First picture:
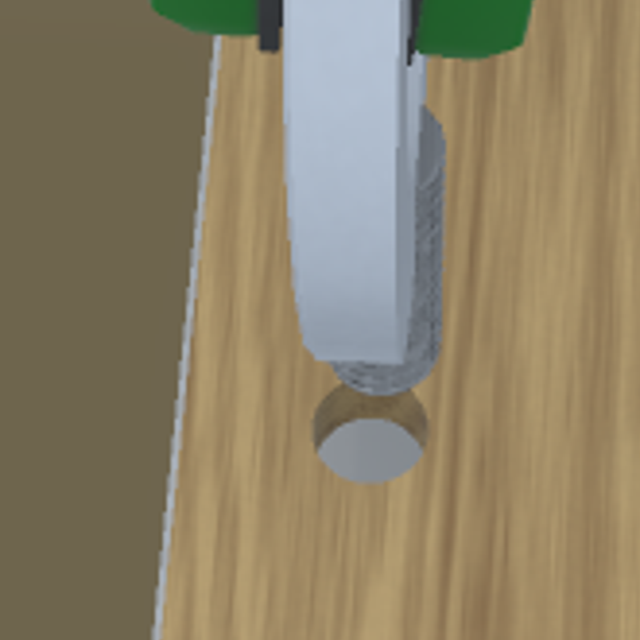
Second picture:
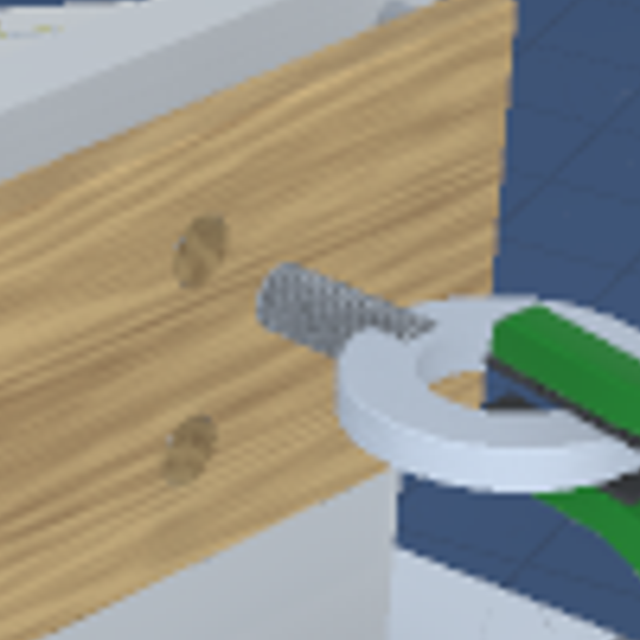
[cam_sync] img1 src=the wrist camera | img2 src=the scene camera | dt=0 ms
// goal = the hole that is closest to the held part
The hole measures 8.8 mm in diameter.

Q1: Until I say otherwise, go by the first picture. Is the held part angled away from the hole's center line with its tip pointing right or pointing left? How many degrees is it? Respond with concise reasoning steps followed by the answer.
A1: Tip at (383,347)
20 mm back along its center line: (376,146)
If it were straight, that would be at (386,153)
The difference has a component of 10.4 px left
At about 17.79 px/mm, that's 10.4 / 17.79 = 0.6 mm
Its tail end leans asin(0.6 / 20) = 2° that way, so its tip points right
Answer: right, 2°
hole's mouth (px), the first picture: (370,429)
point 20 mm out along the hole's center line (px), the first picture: (370,272)
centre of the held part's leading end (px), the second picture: (278,295)
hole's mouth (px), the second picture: (200,251)
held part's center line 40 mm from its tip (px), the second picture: (569,416)
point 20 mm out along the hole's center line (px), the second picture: (337,316)
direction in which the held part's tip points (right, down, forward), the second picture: [-0.74, -0.36, 0.57]
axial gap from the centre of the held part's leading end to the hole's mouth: 11.5 mm
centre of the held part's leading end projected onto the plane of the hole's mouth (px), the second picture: (200,258)
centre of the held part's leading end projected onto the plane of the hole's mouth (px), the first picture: (381,430)
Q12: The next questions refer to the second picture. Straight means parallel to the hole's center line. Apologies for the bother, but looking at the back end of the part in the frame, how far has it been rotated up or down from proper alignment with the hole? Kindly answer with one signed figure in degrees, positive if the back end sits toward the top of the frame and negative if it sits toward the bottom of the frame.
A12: +2°
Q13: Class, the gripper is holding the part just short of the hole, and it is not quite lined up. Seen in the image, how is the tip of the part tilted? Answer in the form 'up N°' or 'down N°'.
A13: down 2°
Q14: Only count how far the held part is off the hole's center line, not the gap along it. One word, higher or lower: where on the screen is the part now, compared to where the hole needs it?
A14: lower
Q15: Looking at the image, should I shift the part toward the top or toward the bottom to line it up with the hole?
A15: Shift it toward the top of the image.
